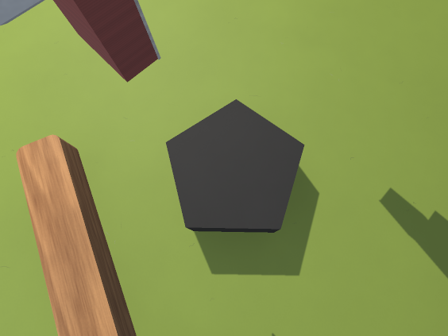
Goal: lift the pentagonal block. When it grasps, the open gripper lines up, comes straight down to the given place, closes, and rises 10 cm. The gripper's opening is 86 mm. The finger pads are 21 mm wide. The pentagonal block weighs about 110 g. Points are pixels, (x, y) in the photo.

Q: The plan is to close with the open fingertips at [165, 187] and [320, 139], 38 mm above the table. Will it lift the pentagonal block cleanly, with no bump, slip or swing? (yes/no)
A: no
